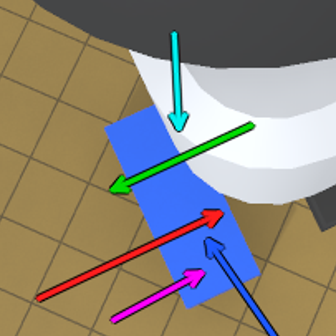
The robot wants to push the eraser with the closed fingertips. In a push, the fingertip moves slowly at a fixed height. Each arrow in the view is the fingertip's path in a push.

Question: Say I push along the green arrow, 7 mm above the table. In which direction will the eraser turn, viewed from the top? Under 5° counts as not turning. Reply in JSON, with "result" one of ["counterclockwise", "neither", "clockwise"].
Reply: {"result": "counterclockwise"}
